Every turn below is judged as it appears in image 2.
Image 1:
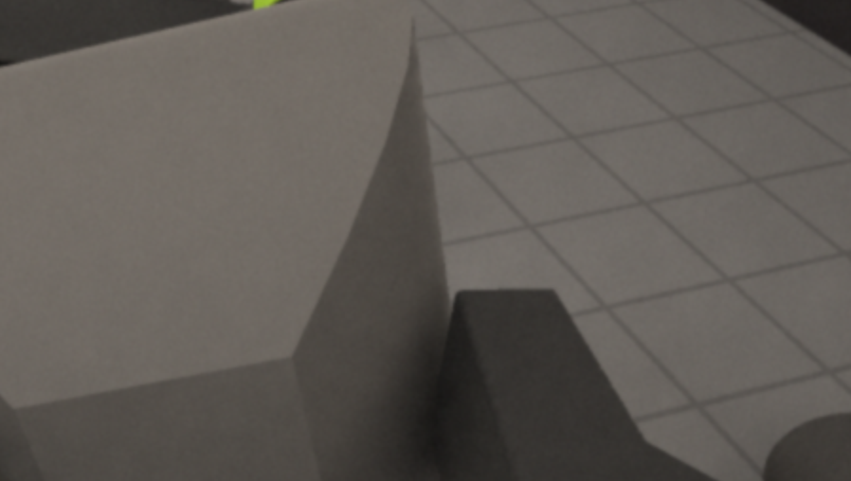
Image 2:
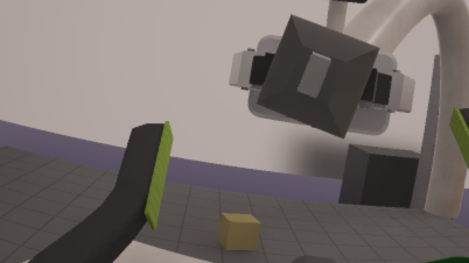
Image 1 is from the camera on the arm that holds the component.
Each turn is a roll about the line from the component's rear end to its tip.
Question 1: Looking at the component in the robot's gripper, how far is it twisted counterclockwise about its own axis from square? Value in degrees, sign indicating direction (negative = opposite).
-13
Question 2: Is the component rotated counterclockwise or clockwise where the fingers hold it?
clockwise
